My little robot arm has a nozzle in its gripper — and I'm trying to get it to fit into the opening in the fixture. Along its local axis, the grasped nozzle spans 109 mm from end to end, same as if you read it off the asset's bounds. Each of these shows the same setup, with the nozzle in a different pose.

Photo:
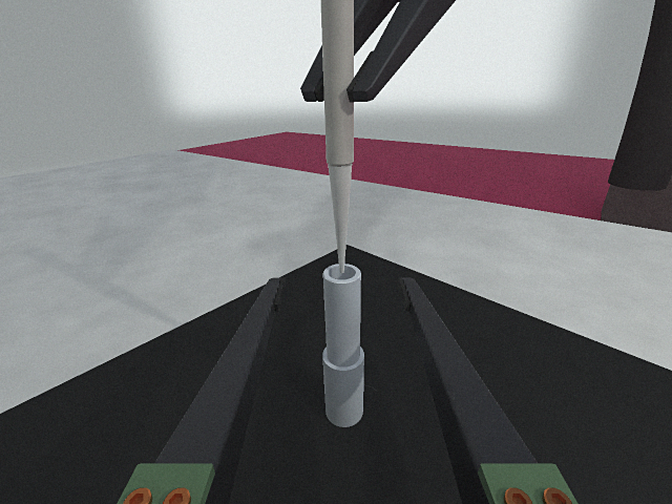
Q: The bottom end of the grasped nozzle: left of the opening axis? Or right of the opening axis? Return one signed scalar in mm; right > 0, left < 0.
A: 0

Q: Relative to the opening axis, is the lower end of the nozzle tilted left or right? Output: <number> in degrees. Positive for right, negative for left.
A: 0.0

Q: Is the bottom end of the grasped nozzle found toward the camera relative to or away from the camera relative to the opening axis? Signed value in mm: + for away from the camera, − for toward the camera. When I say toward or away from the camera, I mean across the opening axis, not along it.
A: 0

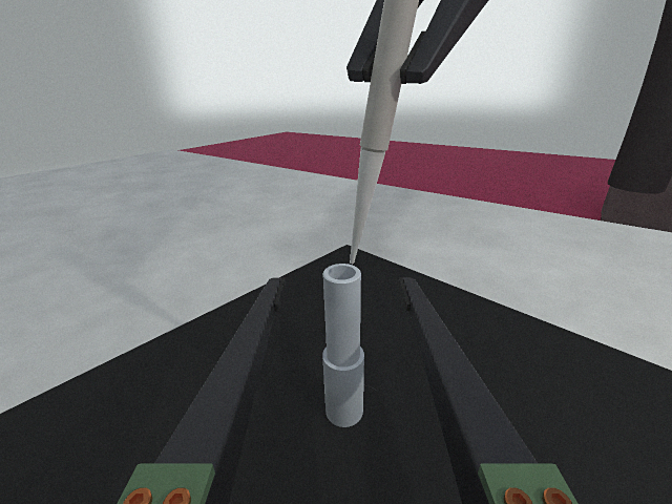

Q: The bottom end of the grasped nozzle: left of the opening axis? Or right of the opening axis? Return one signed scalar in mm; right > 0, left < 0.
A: 4

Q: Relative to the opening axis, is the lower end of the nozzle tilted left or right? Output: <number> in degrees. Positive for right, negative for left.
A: -9.5

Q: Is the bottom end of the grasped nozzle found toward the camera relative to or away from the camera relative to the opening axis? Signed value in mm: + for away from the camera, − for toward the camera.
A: -3

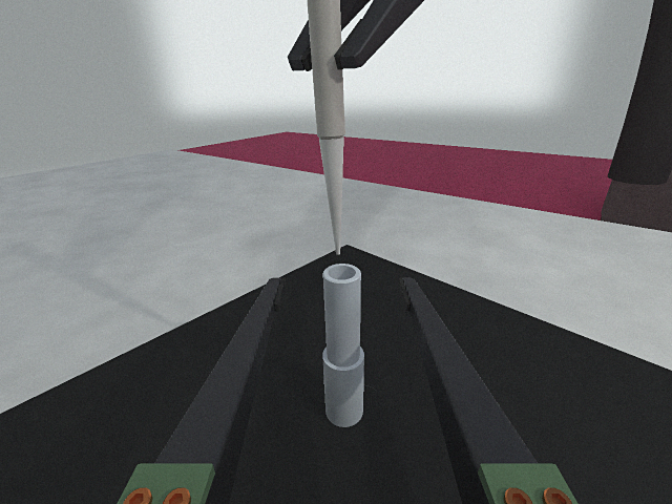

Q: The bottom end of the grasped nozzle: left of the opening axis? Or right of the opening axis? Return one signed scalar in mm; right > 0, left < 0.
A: -1

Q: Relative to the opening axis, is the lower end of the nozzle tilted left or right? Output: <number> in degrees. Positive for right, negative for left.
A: 1.8

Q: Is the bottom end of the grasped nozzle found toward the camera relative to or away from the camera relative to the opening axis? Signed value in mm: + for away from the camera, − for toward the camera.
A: -1

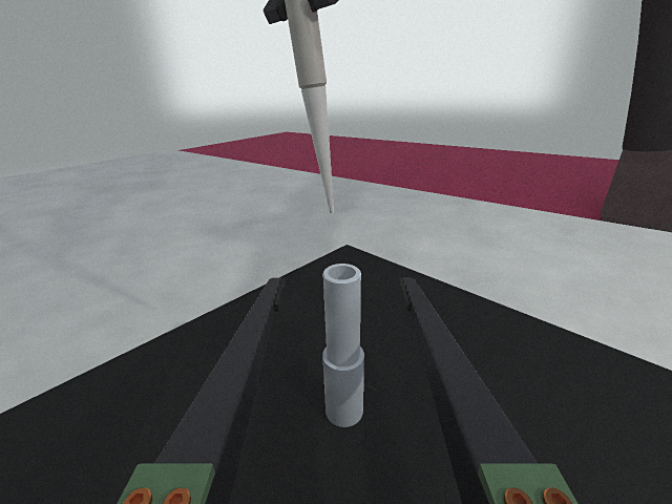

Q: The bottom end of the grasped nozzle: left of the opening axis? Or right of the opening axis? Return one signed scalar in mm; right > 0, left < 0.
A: -3

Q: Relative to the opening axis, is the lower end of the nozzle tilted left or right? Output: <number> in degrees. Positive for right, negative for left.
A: 6.5

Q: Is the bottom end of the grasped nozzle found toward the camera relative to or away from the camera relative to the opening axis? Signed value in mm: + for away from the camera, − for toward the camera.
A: 4
